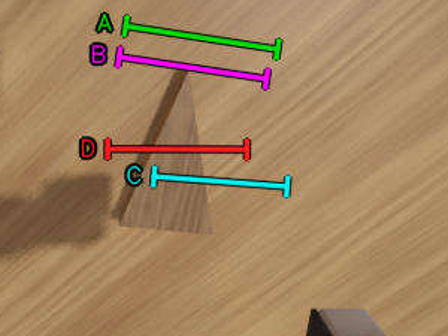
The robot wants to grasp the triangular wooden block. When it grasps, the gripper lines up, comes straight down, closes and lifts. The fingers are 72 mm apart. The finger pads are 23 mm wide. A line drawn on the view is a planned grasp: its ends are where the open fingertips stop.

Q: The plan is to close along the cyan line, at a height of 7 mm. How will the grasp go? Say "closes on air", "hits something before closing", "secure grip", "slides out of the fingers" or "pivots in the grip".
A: hits something before closing
